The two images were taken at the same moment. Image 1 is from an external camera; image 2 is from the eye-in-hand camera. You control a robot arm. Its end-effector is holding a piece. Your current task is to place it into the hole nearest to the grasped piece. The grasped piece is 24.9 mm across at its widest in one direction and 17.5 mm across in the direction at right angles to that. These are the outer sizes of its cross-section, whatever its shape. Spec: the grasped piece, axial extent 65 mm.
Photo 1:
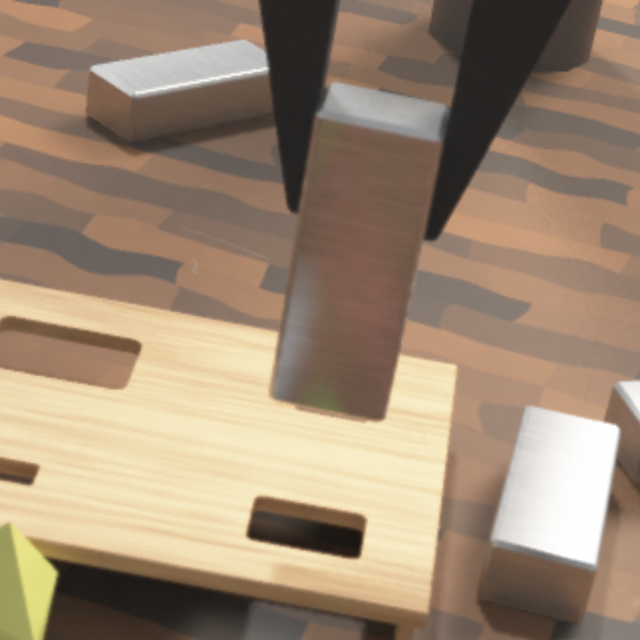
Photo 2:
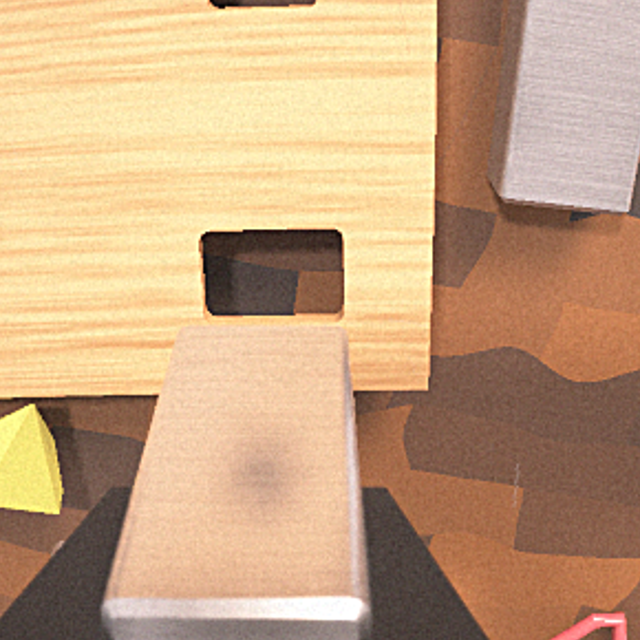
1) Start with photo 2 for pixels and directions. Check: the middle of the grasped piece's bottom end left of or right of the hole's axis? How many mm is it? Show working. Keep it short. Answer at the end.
Tip at (263, 376), hole at (272, 277)
Gap along the axis ≈ 35.2 mm
Pushed straight in, it lands at (272, 288)
Its miss has a component of 1.5 px right
Scale that way ≈ 5.6 px/mm
Offset = 1.5 / 5.6 = 0.3 mm
=> 0.3 mm right
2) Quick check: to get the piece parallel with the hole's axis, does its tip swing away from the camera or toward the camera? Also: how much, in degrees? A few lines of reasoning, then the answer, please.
Tip at (263, 376)
50 mm back along its center line: (245, 584)
If it were straight, that would be at (241, 589)
The difference has a component of 4.9 px toward the camera
At about 7.33 px/mm, that's 4.9 / 7.33 = 0.7 mm
Its rear end leans asin(0.7 / 50) = 1° that way, so its tip points away from the camera
=> 1° toward
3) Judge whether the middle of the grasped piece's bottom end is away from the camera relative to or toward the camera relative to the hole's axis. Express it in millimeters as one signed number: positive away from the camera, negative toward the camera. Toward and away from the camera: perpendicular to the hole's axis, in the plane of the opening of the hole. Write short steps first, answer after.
Photo 2: tip at (263, 376), hole at (272, 277)
Photo 1: tip at (330, 394), hole at (306, 527)
Let g be the gap along the axis, d the offset away from photo 2's camera, and s the offset to the right in photo 2
s ≈ 0.3 mm
In photo 2 it looks 14.7 mm out along the axis: 0.36 g + 0.93 d = 14.7
In photo 1 it looks 28.0 mm out along the axis: 0.83 g - 0.55 d - 0.09 s = 28.0
Solving: g = 35.2 mm, d = 2.2 mm
=> +2.2
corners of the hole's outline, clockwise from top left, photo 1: (255, 493), (368, 515), (360, 561), (243, 539)
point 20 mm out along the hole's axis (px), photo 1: (320, 450)
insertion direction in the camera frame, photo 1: [-0.15, 0.83, 0.53]
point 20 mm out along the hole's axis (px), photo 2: (267, 322)
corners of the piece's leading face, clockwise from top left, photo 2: (185, 330), (339, 329), (338, 421), (190, 421)
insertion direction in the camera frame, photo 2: [0.01, -0.51, 0.86]
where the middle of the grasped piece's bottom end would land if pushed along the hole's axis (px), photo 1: (305, 532)
